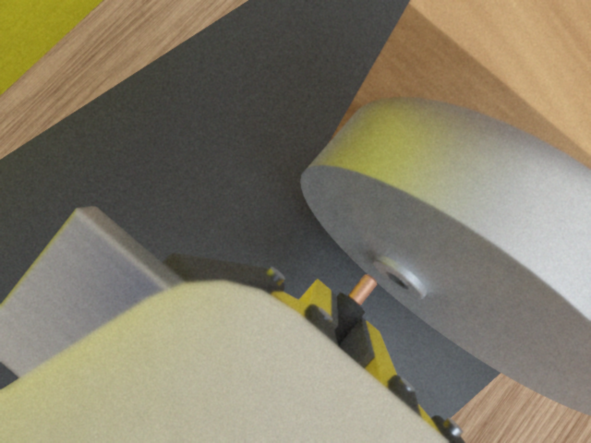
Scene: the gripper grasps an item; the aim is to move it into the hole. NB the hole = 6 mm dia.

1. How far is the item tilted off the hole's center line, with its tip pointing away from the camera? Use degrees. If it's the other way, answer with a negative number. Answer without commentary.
0
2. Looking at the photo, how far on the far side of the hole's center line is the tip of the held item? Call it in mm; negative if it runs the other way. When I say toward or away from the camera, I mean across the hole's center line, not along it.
11
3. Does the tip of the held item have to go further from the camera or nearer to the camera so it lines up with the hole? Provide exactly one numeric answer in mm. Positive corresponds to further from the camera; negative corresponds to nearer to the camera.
-11
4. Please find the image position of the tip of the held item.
[372, 277]
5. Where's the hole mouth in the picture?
[397, 280]
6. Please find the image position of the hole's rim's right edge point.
[404, 286]
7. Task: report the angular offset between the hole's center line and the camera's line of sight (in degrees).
78°
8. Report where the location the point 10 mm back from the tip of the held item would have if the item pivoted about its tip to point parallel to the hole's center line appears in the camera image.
[354, 300]
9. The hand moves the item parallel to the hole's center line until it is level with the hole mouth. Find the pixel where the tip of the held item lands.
[376, 272]
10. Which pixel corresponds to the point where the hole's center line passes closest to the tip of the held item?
[392, 285]
